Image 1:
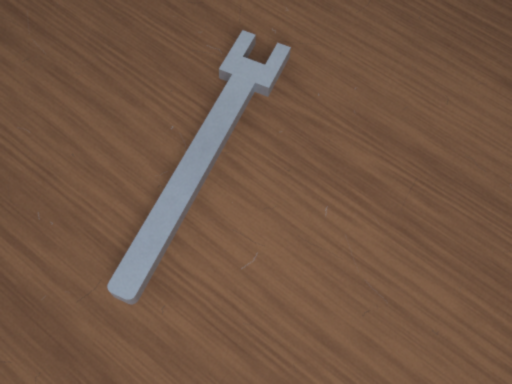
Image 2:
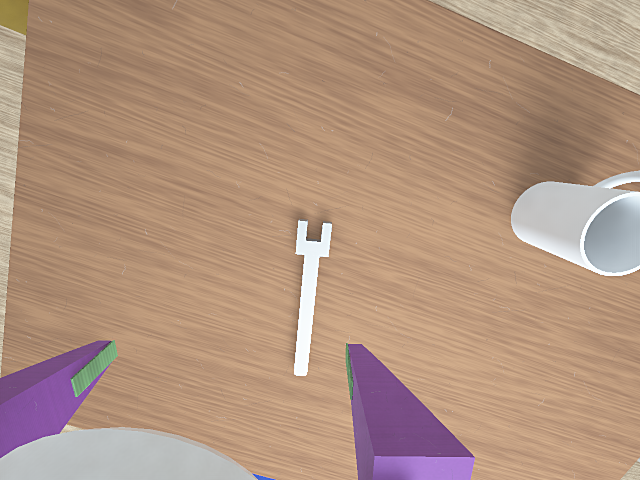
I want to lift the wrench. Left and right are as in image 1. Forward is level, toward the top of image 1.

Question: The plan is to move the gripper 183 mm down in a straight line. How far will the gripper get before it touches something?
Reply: All the way
